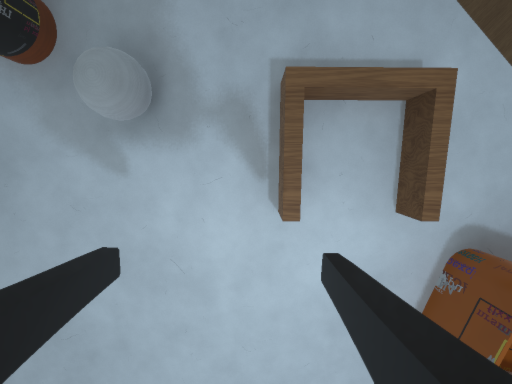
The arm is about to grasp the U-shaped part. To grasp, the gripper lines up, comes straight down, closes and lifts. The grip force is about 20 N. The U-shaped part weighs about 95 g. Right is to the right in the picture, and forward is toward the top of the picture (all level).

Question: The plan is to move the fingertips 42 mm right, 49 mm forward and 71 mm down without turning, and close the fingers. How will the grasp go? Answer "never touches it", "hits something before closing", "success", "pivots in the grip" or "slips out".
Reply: success

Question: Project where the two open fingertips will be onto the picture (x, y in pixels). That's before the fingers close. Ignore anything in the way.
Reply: [221, 164] and [349, 167]

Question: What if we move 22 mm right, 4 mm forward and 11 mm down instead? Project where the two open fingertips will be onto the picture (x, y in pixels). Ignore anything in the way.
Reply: [170, 245] and [354, 250]

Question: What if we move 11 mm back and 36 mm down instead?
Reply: [153, 252] and [304, 256]

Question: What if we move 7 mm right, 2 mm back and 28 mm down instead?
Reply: [158, 243] and [318, 248]

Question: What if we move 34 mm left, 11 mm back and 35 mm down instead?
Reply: [103, 252] and [256, 256]
